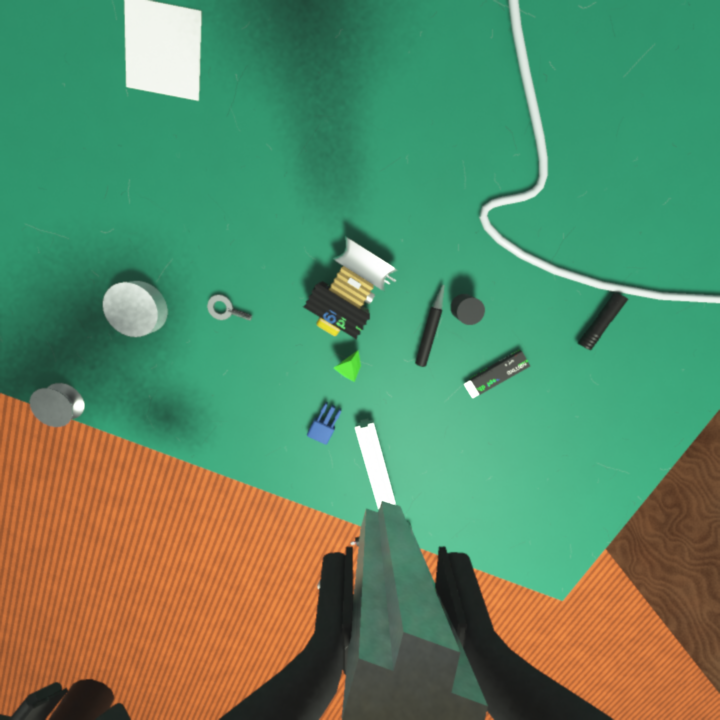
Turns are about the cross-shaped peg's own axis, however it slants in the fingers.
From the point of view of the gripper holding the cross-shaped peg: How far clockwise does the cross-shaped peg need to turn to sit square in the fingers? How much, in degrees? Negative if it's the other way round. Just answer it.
-17.2
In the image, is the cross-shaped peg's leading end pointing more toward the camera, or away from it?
away
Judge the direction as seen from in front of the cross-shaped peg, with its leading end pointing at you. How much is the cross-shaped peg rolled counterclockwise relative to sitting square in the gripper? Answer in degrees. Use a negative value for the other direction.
+17.2
